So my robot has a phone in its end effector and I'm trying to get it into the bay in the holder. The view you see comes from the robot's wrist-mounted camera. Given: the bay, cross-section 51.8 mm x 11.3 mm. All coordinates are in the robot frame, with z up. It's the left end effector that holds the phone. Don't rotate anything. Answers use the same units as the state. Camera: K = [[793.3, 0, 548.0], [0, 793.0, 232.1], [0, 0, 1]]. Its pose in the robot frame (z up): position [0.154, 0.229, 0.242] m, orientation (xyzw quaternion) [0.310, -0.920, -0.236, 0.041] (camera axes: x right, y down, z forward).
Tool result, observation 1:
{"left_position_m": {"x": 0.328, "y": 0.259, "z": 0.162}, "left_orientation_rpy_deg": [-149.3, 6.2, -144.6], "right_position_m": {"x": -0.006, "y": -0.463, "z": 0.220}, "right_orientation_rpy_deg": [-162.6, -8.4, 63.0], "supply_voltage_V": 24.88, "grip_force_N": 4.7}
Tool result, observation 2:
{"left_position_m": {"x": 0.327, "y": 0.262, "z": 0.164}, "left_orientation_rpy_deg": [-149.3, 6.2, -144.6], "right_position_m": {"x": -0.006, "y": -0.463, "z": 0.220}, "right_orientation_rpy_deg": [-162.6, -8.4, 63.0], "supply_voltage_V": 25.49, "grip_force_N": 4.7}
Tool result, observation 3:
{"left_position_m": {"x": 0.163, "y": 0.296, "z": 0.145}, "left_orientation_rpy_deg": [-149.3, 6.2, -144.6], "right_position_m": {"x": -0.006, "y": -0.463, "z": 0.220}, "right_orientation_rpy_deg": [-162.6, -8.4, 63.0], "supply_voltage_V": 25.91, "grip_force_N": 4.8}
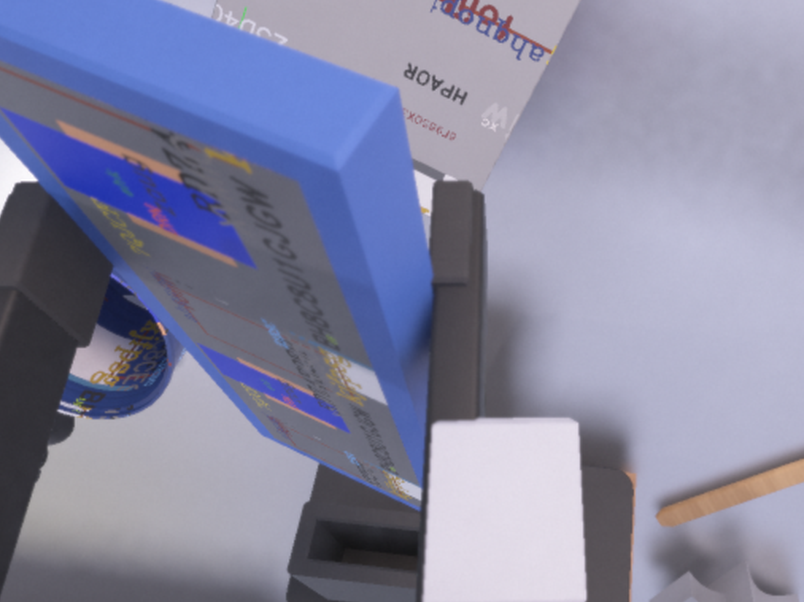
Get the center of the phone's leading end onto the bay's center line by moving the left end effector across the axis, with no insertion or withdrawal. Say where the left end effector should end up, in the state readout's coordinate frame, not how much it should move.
{"x": 0.161, "y": 0.299, "z": 0.151}
